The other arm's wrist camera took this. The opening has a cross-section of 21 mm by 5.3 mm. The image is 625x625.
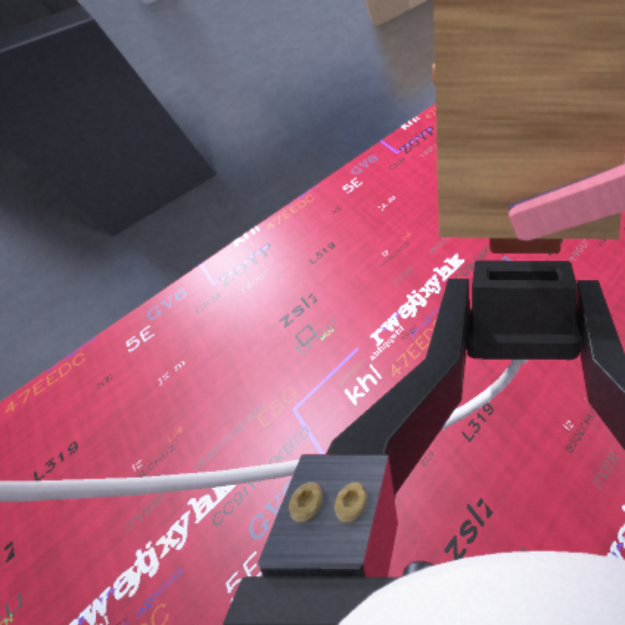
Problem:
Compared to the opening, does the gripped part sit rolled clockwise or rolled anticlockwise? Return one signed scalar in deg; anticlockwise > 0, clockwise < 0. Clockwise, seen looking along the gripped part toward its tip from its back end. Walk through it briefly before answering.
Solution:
Across its tip, its midline runs from (491, 249) to (558, 250)
Matched to the opening, that would run from (491, 249) to (558, 250)
So it's rolled about 0°
Answer: 0
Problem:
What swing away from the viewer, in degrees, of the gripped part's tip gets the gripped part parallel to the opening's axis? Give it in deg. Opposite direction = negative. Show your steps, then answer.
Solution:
If it were straight, the gripped part would be seen about 61° from end-on
It's seen about 61° from end-on
Its back end leans 61 - 61 = 0°
Answer: 0
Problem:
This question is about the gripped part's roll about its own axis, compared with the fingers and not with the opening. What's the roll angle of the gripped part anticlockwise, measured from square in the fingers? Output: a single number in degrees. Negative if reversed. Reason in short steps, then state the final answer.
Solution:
Across its tip, its midline runs from (491, 249) to (558, 250)
Square in the fingers, that would run from (491, 249) to (558, 250)
So it's rolled about 0°
Answer: 0
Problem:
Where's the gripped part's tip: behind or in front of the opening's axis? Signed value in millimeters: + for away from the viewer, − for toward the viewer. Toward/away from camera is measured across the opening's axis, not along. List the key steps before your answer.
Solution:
Tip at (524, 250), opening at (523, 273)
Gap along the axis ≈ 11.1 mm
Pushed straight in, it lands at (524, 285)
Its miss has a component of 11.5 px toward the viewer
Scale that way ≈ 1.94 px/mm
Offset = 11.5 / 1.94 = 5.9 mm
Answer: -5.9
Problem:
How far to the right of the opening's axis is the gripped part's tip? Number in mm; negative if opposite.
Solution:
0.1
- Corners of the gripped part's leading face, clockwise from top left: (491, 246), (557, 246), (559, 253), (491, 253)
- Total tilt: 0 deg
